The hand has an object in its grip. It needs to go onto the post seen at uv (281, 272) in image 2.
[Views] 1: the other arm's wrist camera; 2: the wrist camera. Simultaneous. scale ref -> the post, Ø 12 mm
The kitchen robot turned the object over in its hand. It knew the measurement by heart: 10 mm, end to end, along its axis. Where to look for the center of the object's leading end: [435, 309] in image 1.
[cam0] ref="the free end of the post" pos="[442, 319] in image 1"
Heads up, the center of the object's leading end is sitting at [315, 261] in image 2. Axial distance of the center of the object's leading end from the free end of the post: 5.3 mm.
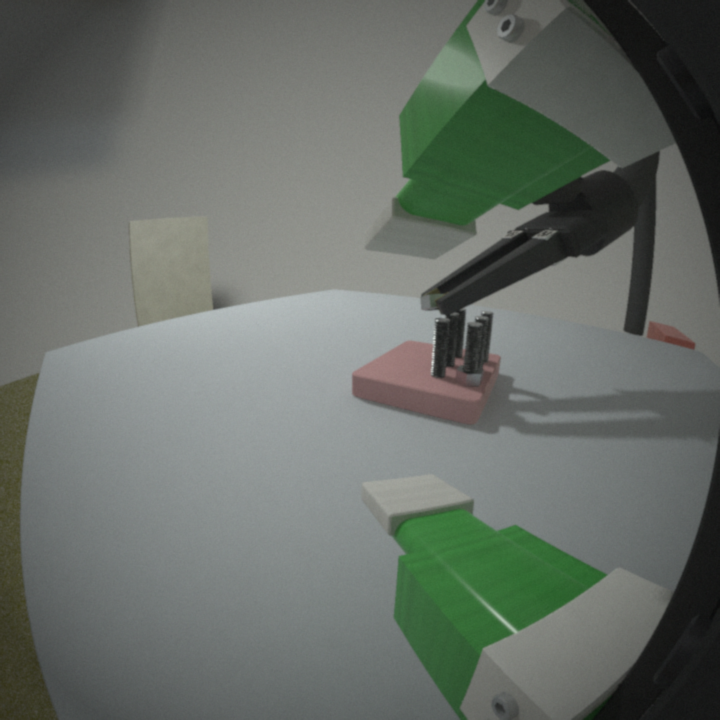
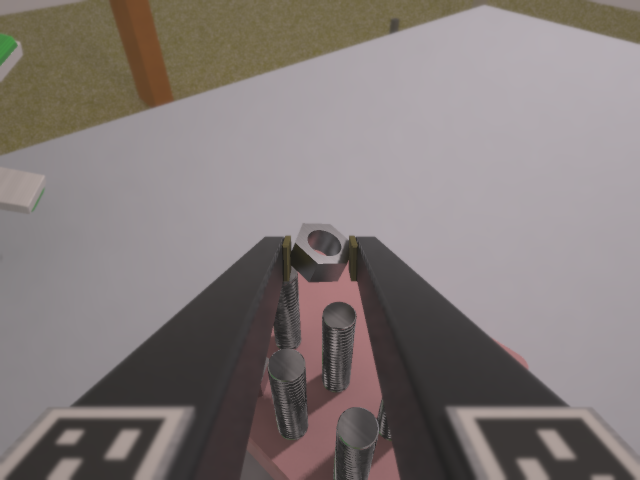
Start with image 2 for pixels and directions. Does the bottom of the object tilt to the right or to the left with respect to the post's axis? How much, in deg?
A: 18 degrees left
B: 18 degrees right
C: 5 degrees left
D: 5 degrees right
A
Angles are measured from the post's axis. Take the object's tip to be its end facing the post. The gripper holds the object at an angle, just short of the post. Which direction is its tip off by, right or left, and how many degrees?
Left, 18 degrees
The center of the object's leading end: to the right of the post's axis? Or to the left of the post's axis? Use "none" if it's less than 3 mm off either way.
right
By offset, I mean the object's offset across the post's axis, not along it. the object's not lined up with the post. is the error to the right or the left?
to the right
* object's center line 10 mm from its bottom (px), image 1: [434, 296]
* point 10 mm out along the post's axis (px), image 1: [443, 306]
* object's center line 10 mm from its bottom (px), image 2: [324, 243]
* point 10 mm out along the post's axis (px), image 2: [280, 254]
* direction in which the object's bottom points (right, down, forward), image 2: [-0.31, 0.69, 0.65]
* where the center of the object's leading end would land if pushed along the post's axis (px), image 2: [315, 271]
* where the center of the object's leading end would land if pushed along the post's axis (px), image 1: [434, 315]
